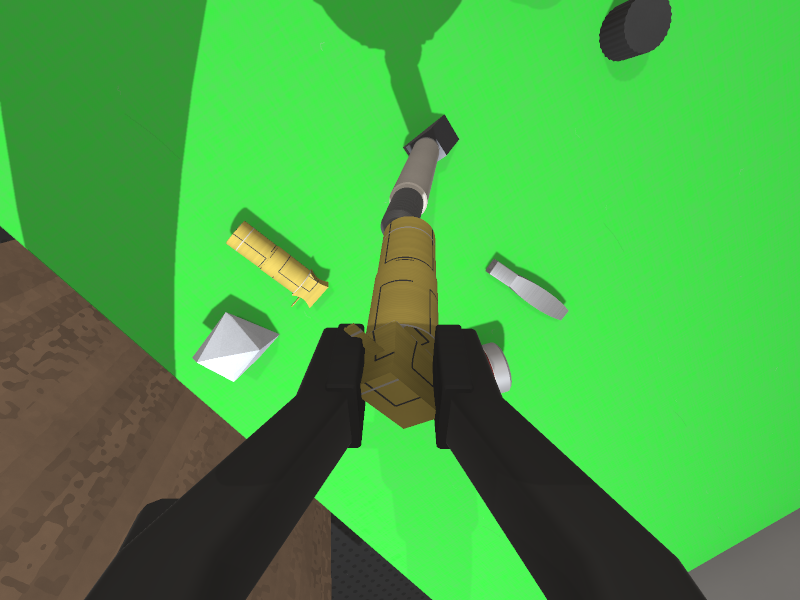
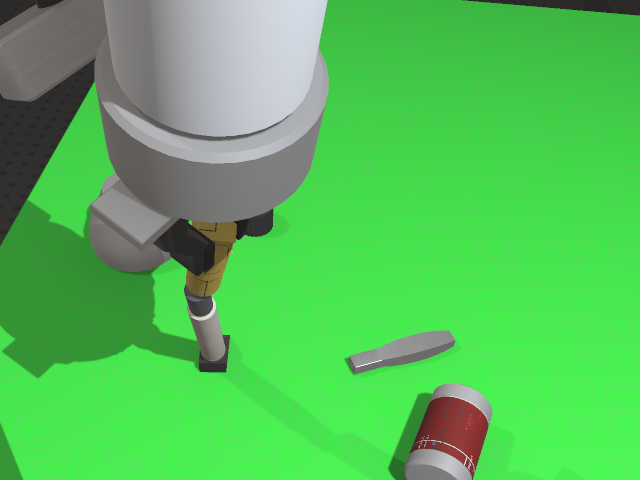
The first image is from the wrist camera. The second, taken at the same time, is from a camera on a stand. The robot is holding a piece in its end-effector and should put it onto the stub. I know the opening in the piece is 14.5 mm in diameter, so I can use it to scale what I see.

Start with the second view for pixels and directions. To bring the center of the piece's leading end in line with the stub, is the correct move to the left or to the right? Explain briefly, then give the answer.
Leading end at (203, 280), stub at (196, 288)
Gap along the axis ≈ 4.1 mm
Pushed straight on, it lands at (204, 283)
Its miss has a component of 8.6 px to the right
Scale that way ≈ 1.93 px/mm
Offset = 8.6 / 1.93 = 4.5 mm
Answer: Left
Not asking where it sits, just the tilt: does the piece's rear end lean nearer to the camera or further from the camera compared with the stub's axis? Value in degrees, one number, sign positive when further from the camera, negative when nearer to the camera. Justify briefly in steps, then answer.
Leading end at (203, 280)
50 mm back along its center line: (211, 242)
If it were straight, that would be at (193, 240)
The difference has a component of 5.9 px nearer to the camera
At about 1.98 px/mm, that's 5.9 / 1.98 = 3.0 mm
Its rear end leans asin(3.0 / 50) = 3° that way, so its leading end points further from the camera
Answer: -3
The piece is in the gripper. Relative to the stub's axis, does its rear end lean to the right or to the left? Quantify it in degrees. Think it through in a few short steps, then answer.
Leading end at (203, 280)
50 mm back along its center line: (211, 242)
If it were straight, that would be at (193, 240)
The difference has a component of 16.4 px to the right
At about 2.21 px/mm, that's 16.4 / 2.21 = 7.4 mm
Its rear end leans asin(7.4 / 50) = 9° that way, so its leading end points to the left
Answer: 9° right
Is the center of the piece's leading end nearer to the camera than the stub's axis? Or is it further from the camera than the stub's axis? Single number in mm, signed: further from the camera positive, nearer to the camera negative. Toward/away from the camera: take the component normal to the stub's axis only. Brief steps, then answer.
The second view: leading end at (203, 280), stub at (196, 288)
The first view: leading end at (409, 238), stub at (398, 229)
Let g be the gap along the axis, d the offset away from the second view's camera, and s the offset to the right in the second view
s ≈ 4.4 mm
In the second view it looks 3.0 mm out along the axis: 0.37 g + 0.93 d - 0.01 s = 3.0
In the first view it looks 1.5 mm out along the axis: 0.43 g - 0.86 d + 0.27 s = 1.5
Solving: g = 4.0 mm, d = 1.7 mm
Answer: 1.7
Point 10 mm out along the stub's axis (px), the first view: (393, 242)
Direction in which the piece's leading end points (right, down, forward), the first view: [0.06, -0.68, 0.73]
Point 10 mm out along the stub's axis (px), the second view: (194, 281)
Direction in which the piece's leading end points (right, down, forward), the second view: [-0.23, 0.39, 0.89]
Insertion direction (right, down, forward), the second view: [-0.07, 0.42, 0.91]
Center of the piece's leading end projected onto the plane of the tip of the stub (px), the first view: (410, 233)
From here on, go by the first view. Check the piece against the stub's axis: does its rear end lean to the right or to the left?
Right
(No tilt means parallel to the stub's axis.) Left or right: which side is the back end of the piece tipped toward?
Right
